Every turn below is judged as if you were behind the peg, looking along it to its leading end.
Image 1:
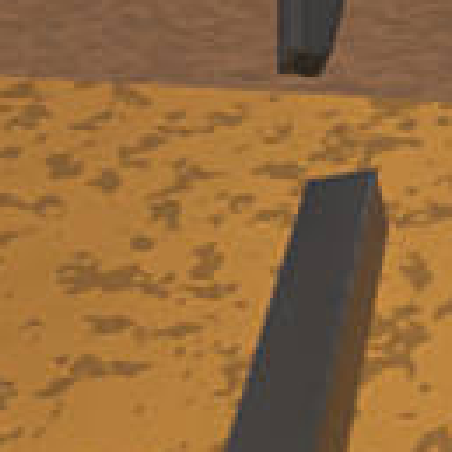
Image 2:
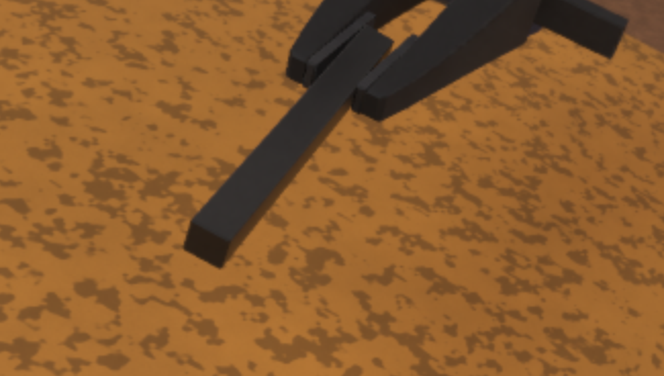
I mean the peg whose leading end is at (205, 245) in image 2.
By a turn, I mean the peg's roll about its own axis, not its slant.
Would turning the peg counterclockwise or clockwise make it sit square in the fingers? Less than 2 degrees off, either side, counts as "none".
Clockwise

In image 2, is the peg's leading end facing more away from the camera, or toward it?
Toward

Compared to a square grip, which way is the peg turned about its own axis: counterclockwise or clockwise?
Counterclockwise
